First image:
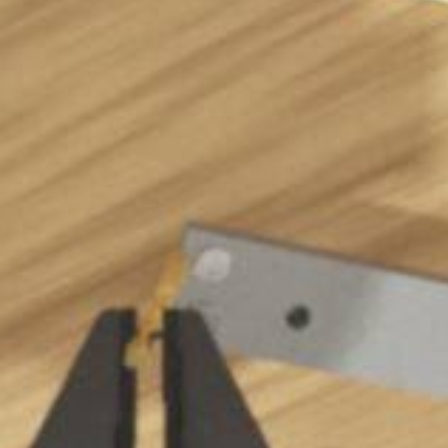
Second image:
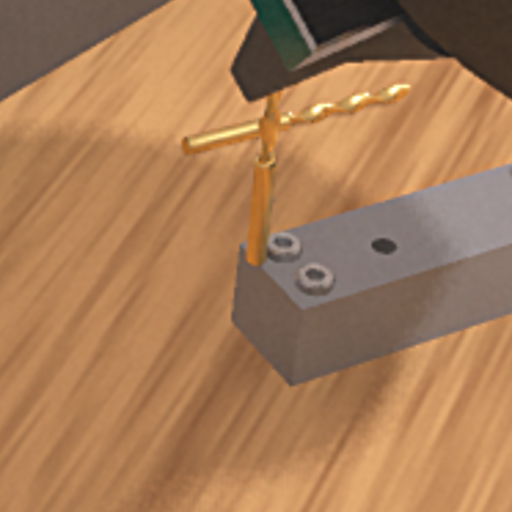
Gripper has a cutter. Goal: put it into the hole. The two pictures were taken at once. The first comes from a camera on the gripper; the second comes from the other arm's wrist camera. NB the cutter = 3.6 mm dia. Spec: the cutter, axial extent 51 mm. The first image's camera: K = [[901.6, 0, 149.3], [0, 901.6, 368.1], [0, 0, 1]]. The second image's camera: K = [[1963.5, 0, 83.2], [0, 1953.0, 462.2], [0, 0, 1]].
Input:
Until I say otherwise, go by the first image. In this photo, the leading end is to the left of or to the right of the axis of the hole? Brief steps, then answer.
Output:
Leading end at [182, 259], hole at [298, 317]
Gap along the axis ≈ 0.4 mm
Pushed straight in, it lands at [182, 259]
Its miss has a component of 117.6 px left
Scale that way ≈ 5.76 px/mm
Offset = 117.6 / 5.76 = 20.4 mm
So: Left
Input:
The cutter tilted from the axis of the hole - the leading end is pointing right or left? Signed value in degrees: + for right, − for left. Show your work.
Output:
Leading end at [182, 259]
50 mm back along its center line: [140, 357]
If it were straight, that would be at [196, 321]
The difference has a component of 55.8 px left
At about 8.38 px/mm, that's 55.8 / 8.38 = 6.7 mm
Its rear end leans asin(6.7 / 50) = 8° that way, so its leading end points right
So: 8
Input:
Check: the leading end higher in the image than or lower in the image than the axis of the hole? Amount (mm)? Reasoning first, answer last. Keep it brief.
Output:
Leading end at [182, 259], hole at [298, 317]
Gap along the axis ≈ 0.4 mm
Pushed straight in, it lands at [182, 259]
Its miss has a component of 58.3 px toward the top of the picture
Scale that way ≈ 5.69 px/mm
Offset = 58.3 / 5.69 = 10.2 mm
So: Higher, 10.2 mm
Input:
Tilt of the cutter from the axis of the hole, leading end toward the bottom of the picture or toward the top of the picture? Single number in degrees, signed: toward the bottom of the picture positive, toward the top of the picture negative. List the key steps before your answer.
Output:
Leading end at [182, 259]
50 mm back along its center line: [140, 357]
If it were straight, that would be at [196, 321]
The difference has a component of 37.1 px toward the bottom of the picture
At about 8.15 px/mm, that's 37.1 / 8.15 = 4.6 mm
Its rear end leans asin(4.6 / 50) = 5° that way, so its leading end points toward the top of the picture
So: -5
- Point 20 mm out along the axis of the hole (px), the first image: [318, 344]
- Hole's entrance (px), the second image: [384, 246]
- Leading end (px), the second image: [256, 259]
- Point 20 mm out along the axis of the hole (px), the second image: [401, 148]
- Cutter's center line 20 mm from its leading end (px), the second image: [264, 172]
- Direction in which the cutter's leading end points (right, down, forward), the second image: [0.00, 0.61, 0.79]
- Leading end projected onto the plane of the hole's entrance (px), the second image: [256, 261]
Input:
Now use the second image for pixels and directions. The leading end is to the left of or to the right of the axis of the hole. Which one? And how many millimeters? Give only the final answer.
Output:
Left, 20.9 mm
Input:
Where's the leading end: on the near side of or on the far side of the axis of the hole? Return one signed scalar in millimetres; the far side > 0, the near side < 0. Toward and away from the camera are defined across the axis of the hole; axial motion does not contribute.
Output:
-9.2
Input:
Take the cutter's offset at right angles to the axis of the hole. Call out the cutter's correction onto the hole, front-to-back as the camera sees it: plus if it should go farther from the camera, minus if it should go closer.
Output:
+9.2 mm
